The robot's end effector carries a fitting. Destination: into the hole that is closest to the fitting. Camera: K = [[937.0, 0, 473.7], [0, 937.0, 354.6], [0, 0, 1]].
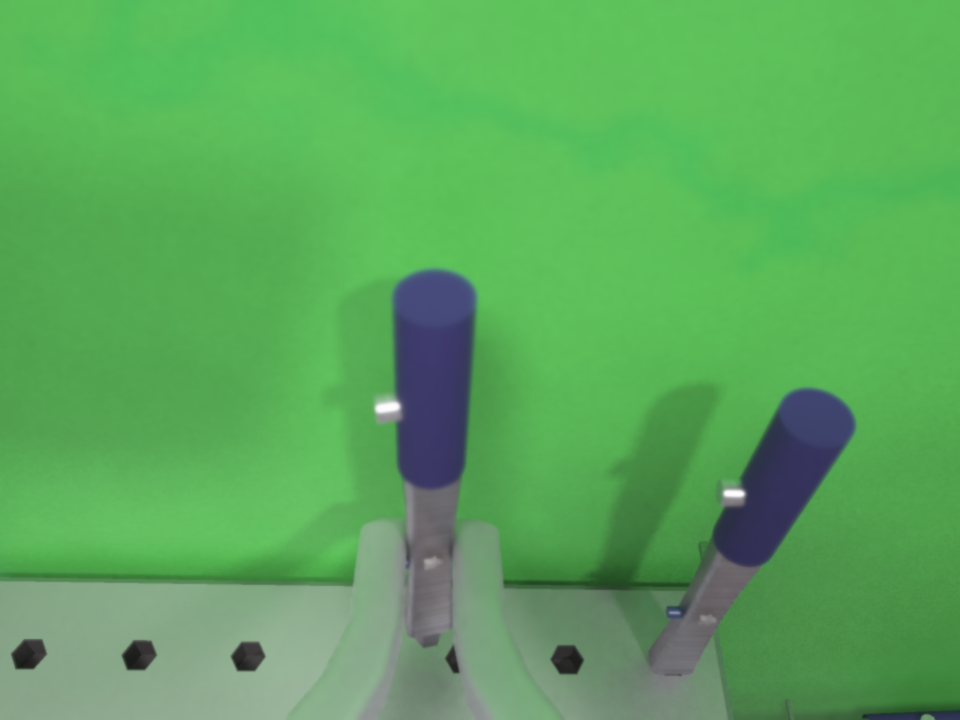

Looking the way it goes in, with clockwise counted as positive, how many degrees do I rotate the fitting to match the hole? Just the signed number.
+12

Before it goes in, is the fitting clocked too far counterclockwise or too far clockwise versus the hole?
counterclockwise

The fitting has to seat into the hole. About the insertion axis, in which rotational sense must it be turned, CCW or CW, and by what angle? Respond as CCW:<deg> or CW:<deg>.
CW:12

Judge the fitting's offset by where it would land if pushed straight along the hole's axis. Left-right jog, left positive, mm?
-4.9 mm

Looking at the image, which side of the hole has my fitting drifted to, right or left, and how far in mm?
Left, 4.9 mm

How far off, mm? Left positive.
4.9 mm

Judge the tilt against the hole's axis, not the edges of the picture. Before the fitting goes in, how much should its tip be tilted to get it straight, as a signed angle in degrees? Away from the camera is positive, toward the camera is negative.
+2°
